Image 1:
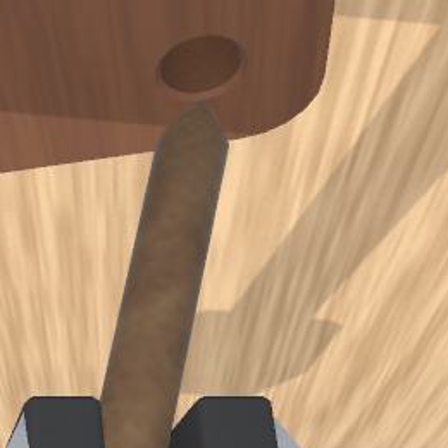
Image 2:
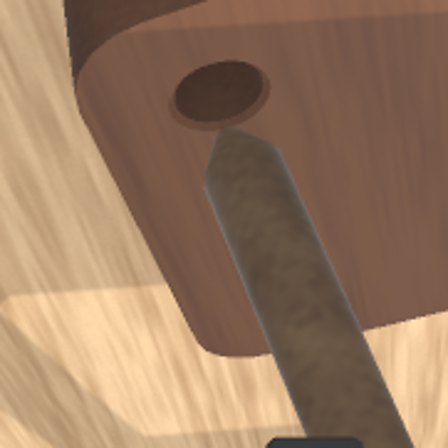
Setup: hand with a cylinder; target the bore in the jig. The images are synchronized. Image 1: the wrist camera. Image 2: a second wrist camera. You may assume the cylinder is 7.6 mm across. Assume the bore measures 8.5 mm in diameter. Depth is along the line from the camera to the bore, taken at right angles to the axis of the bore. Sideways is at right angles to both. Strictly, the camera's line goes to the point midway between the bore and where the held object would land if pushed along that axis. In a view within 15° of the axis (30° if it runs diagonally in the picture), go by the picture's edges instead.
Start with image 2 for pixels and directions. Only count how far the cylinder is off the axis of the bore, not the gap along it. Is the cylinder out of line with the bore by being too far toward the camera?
Yes
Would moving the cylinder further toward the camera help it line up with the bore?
No
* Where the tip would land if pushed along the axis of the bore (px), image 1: (198, 74)
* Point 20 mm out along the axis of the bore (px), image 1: (204, 222)
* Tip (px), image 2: (227, 136)
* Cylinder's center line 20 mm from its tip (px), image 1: (165, 272)
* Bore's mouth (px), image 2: (219, 97)
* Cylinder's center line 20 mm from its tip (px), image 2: (300, 305)
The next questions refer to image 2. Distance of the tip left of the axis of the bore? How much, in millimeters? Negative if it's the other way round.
0
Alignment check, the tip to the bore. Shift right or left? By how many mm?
0 mm
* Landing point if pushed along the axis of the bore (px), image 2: (219, 92)
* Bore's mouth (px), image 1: (200, 69)
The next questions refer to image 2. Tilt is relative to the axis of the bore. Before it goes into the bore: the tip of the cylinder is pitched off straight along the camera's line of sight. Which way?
Away from the lens
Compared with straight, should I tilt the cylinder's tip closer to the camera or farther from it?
Closer to the camera.
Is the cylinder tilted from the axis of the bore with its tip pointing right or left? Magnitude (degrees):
11° left
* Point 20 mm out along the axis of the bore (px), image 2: (250, 279)
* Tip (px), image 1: (199, 110)
